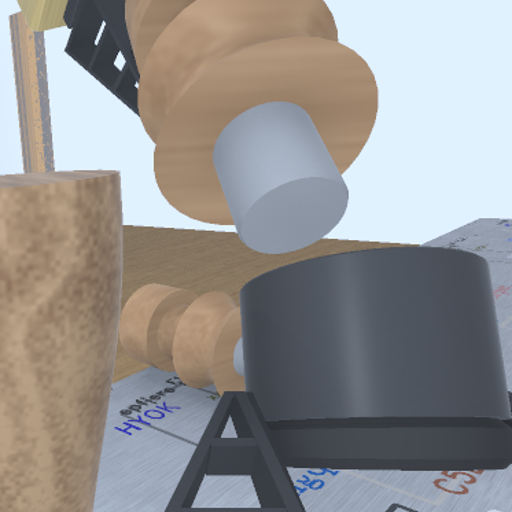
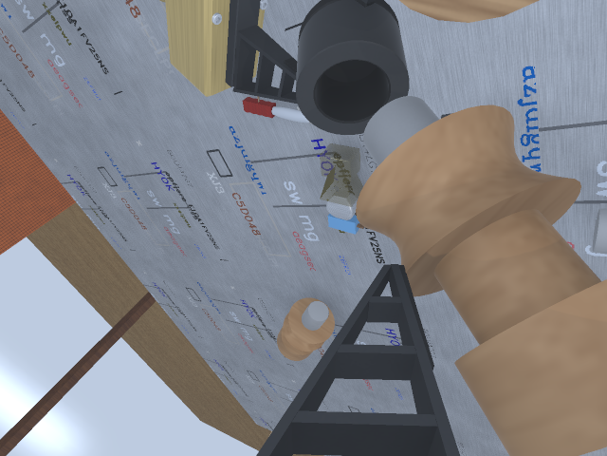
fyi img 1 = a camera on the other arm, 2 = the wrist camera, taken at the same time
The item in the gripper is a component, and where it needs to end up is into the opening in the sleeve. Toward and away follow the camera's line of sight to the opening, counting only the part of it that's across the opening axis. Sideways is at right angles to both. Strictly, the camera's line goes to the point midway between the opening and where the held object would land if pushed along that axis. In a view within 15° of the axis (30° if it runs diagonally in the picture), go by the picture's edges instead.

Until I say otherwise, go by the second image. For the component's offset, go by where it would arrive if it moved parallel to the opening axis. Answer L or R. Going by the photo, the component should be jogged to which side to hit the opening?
L
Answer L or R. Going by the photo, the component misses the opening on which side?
R
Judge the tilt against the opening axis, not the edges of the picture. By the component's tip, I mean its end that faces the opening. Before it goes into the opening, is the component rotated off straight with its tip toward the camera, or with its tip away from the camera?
It's rotated with its tip toward the camera.
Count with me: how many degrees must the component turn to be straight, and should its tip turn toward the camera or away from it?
6 degrees, away from the camera.
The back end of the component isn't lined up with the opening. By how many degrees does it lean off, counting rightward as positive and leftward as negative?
+23°
